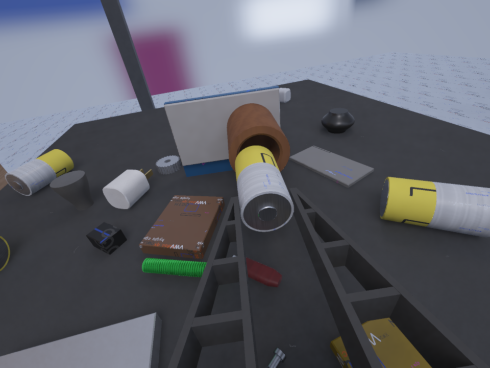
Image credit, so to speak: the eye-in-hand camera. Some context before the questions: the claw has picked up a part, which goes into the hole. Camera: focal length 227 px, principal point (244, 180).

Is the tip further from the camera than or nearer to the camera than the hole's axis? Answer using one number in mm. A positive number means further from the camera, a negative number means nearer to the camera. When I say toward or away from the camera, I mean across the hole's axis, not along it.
5
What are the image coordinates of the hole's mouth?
(259, 155)
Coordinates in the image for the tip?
(254, 163)
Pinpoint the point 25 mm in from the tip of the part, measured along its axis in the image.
(259, 180)
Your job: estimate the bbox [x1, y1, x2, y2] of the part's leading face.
[234, 145, 274, 180]
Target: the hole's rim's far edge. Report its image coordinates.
(264, 172)
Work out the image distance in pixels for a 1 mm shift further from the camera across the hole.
1.1
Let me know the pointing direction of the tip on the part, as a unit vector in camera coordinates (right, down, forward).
[-0.09, -0.55, 0.83]
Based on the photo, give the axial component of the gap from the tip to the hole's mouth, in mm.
2
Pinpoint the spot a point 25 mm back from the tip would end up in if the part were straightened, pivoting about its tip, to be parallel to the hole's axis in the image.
(259, 180)
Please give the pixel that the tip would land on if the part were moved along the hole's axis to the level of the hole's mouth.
(254, 162)
